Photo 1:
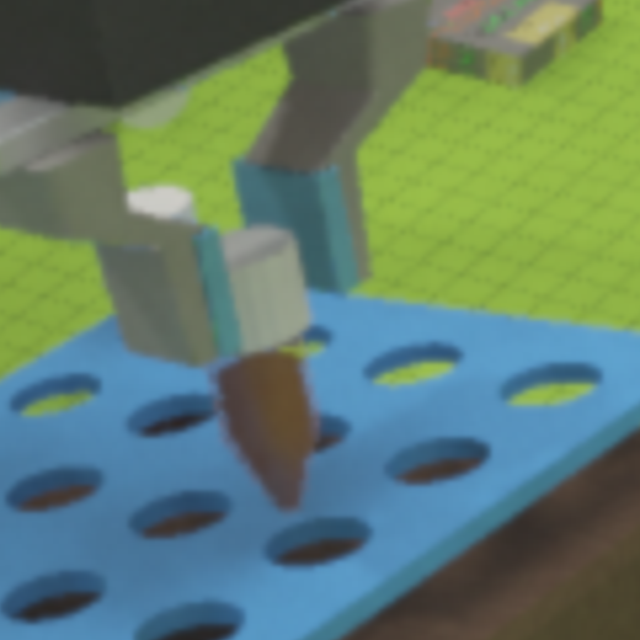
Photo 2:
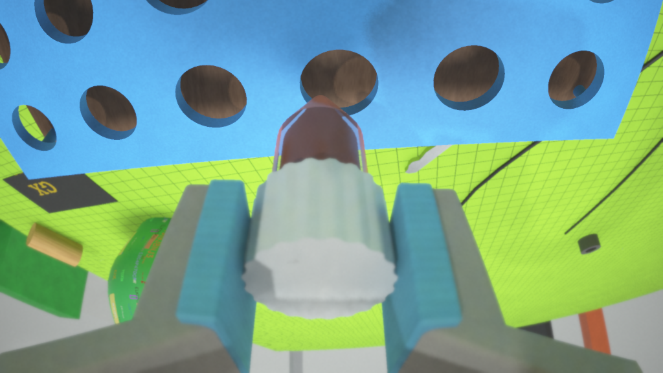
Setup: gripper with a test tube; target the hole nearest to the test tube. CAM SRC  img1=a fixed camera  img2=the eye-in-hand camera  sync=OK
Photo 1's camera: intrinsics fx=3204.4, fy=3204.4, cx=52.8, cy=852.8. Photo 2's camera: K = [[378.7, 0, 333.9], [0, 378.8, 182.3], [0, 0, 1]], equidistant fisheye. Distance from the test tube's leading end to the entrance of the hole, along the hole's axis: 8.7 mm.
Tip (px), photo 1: (289, 509)
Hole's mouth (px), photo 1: (317, 541)
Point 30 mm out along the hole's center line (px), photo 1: (285, 389)
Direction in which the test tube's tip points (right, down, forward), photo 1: [0.24, 0.86, 0.45]
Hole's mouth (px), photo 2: (339, 84)
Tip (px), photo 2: (320, 103)
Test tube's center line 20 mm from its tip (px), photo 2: (320, 156)
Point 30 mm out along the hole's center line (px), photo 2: (342, 164)
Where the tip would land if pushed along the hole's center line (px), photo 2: (321, 84)
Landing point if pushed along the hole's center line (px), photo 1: (298, 552)

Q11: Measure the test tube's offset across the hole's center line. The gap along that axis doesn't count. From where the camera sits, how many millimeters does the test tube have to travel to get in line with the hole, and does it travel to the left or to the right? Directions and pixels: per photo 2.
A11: 4.6 mm, to the right

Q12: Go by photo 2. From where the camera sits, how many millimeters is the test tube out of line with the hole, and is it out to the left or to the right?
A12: 4.6 mm, to the left

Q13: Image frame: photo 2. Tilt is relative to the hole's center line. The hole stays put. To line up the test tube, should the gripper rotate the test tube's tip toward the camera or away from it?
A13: Rotate the tip 2° toward the camera.

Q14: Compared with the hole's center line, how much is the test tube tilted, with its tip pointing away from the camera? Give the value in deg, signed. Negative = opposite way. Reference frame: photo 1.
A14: -2
